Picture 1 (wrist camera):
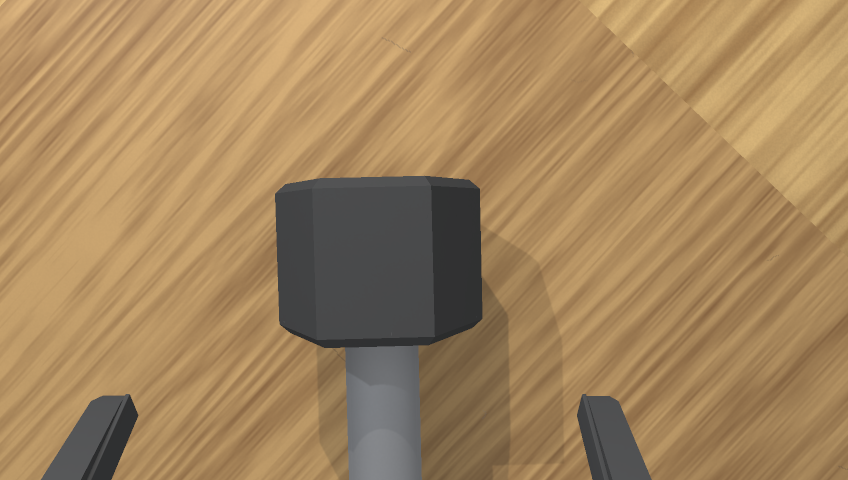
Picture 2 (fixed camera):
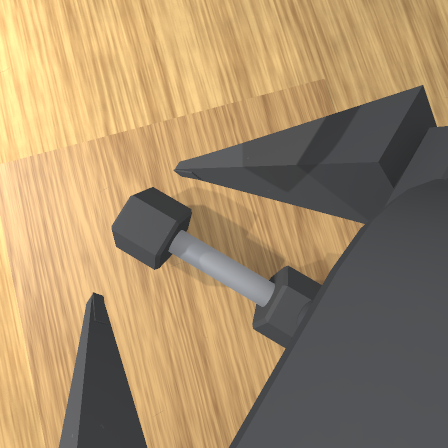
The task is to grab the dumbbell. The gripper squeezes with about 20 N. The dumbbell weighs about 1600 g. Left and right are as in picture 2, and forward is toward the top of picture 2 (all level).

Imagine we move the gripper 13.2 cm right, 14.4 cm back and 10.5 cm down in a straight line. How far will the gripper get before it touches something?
About 13.5 cm
